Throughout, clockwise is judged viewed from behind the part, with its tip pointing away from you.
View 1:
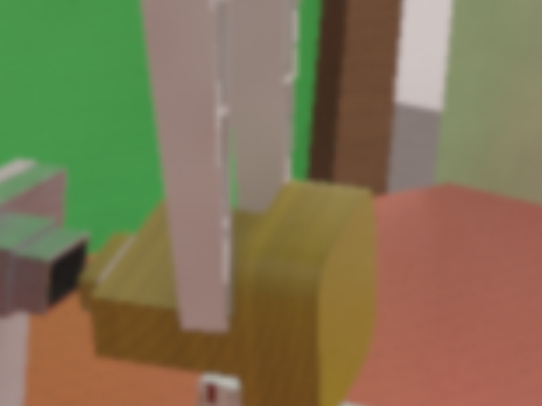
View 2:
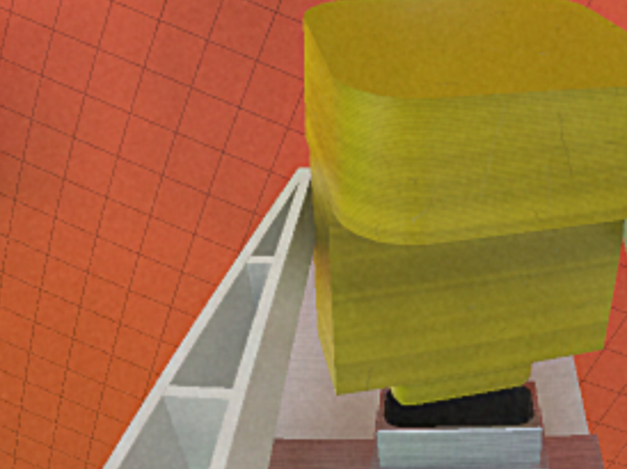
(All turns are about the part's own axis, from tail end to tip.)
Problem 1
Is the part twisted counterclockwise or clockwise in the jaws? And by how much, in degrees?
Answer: 18 deg counterclockwise
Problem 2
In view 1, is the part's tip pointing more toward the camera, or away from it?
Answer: away
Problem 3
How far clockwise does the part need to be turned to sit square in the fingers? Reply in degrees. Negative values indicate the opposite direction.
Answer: 18
